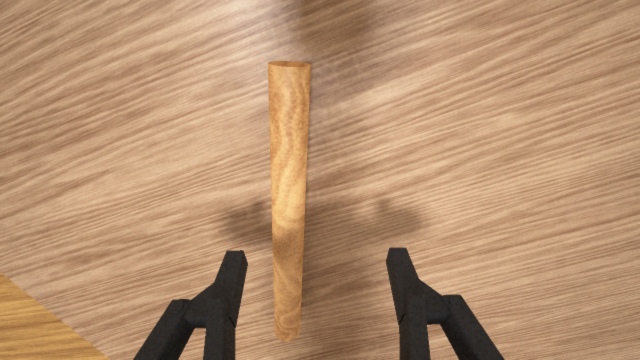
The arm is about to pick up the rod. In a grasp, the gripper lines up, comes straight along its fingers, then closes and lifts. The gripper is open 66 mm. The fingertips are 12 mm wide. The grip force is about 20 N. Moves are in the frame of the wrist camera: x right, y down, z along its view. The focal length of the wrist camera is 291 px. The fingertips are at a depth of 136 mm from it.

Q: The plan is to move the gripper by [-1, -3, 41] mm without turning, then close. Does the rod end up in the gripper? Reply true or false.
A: true
